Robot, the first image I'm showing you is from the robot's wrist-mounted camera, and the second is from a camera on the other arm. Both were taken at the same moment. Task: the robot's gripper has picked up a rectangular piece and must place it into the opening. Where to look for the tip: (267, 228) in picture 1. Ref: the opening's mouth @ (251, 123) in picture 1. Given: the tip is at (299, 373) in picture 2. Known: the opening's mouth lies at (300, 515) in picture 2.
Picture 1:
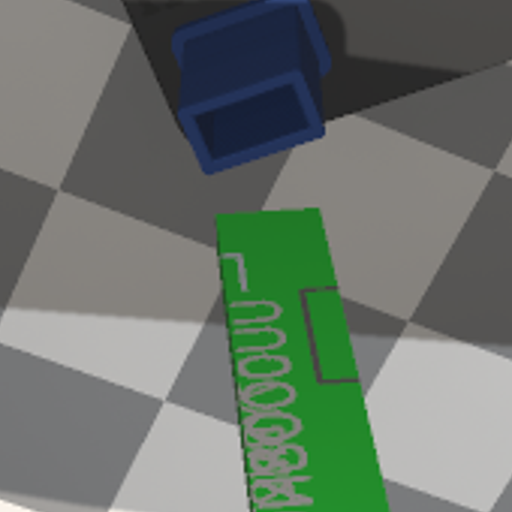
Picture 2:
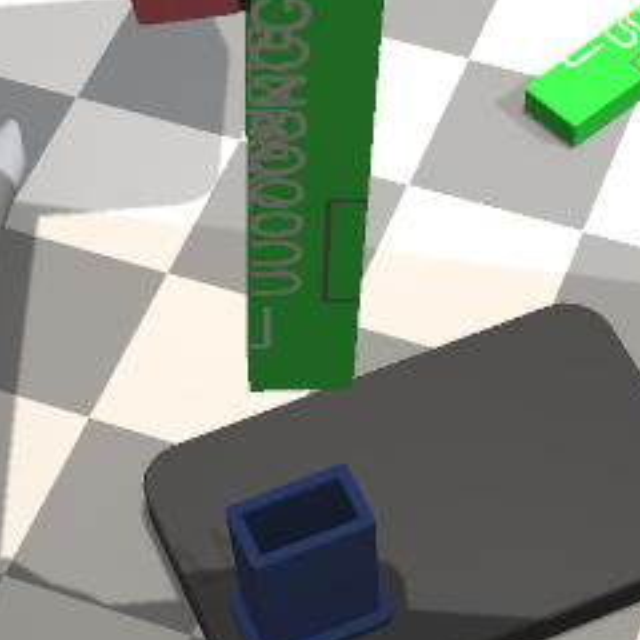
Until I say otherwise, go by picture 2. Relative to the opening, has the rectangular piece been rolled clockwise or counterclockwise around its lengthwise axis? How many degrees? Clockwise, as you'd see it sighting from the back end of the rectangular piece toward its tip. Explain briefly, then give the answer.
Across its tip, its midline runs from (248, 374) to (351, 371)
Matched to the opening, that would run from (251, 388) to (347, 357)
So it's rolled about 19° clockwise
=> Clockwise, 19°
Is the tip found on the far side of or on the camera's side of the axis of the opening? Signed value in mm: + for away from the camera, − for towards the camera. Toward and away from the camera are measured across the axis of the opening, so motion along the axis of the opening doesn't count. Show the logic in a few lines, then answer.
Picture 2: tip at (299, 373), opening at (300, 515)
Picture 1: tip at (267, 228), opening at (251, 123)
Let g be the gap along the axis, d the offset away from picture 2's camera, and s the offset to the right in picture 2
s ≈ 2.1 mm
In picture 2 it looks 18.4 mm out along the axis: 0.55 g + 0.84 d - 0.01 s = 18.4
In picture 1 it looks 13.7 mm out along the axis: 0.45 g - 0.89 d - 0.05 s = 13.7
Solving: g = 32.3 mm, d = 0.8 mm
=> 0.8
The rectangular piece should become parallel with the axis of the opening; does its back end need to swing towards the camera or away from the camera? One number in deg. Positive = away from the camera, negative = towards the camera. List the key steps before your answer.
If it were straight, the rectangular piece would be seen about 37° from end-on
It's seen about 35° from end-on
Its back end leans 37 - 35 = 2° towards the camera, so its tip points away from the camera
=> 2
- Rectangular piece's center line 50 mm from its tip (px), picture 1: (312, 481)
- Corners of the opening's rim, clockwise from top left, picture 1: (193, 118), (291, 84), (309, 129), (212, 161)
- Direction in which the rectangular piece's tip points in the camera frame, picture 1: [-0.11, -0.49, 0.87]
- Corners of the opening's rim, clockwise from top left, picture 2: (241, 513), (338, 476), (359, 516), (261, 554)
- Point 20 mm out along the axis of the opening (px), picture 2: (290, 435)
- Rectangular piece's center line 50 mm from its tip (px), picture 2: (309, 100)
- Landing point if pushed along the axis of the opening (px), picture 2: (314, 509)
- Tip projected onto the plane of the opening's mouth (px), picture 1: (265, 118)
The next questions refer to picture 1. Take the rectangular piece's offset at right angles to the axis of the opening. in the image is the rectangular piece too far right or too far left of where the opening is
too far right
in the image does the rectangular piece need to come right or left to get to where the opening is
left
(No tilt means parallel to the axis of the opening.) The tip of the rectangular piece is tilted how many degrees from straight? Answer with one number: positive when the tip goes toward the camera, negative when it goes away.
+2°
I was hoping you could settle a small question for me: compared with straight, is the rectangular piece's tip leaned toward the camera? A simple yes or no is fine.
Yes
